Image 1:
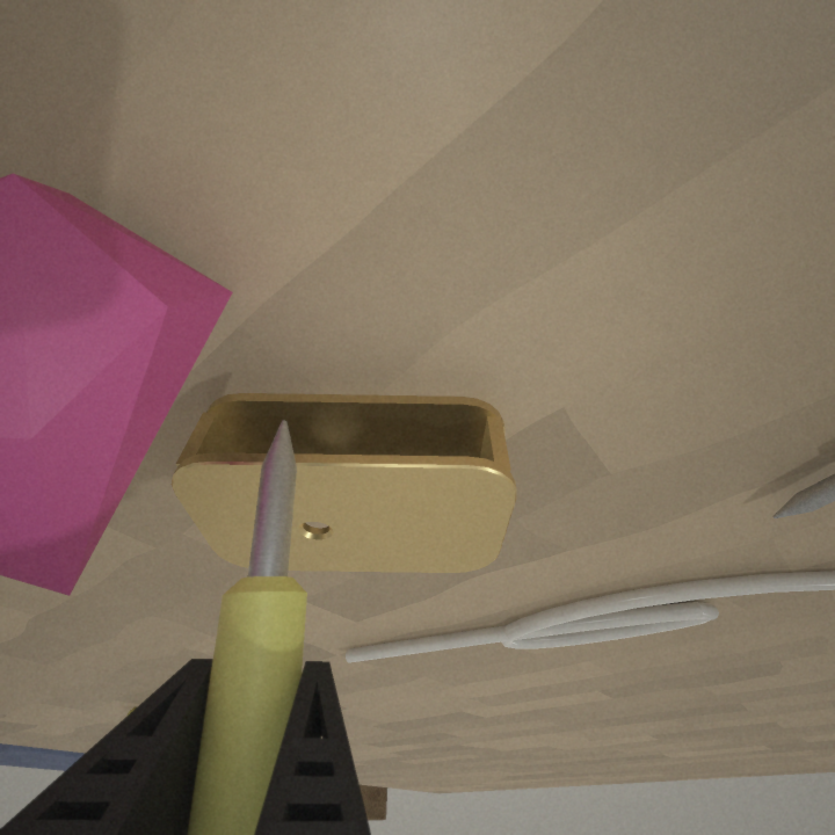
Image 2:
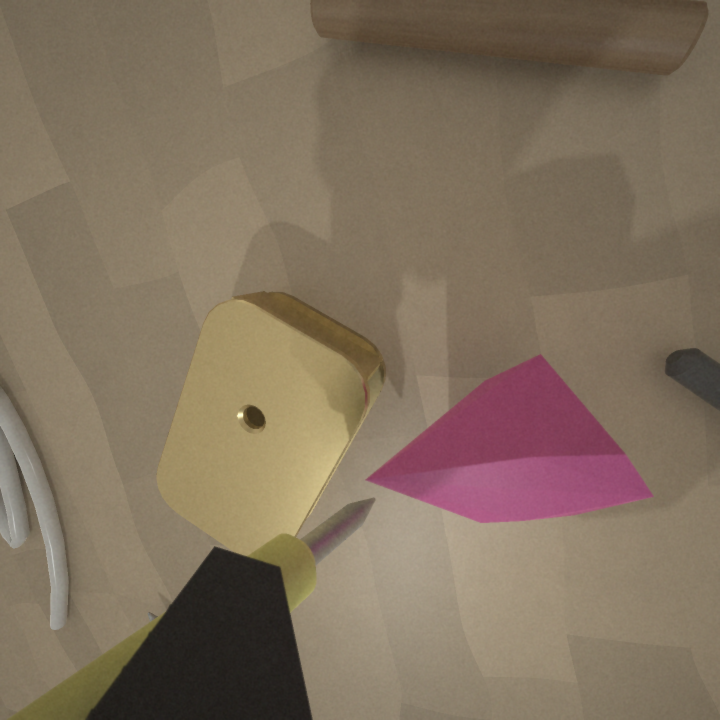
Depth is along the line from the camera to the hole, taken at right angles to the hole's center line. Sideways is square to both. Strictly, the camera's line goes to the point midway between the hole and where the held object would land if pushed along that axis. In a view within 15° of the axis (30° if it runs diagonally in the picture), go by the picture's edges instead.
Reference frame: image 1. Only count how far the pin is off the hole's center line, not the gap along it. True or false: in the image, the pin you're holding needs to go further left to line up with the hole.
False
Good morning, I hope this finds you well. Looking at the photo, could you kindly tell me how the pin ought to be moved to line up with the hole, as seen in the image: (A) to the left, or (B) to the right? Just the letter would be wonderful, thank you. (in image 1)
B
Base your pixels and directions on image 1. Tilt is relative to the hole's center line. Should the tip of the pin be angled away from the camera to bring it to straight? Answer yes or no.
yes
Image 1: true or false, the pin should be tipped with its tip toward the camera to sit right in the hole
false
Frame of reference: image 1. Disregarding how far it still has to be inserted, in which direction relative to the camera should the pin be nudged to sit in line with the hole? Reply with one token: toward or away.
away
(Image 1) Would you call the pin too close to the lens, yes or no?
Yes
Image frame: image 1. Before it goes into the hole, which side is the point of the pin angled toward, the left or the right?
It's angled toward the left.
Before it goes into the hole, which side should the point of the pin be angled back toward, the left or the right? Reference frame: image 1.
It should be angled back toward the right.
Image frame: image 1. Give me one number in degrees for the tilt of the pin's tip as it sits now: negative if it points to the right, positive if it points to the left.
+8.9°
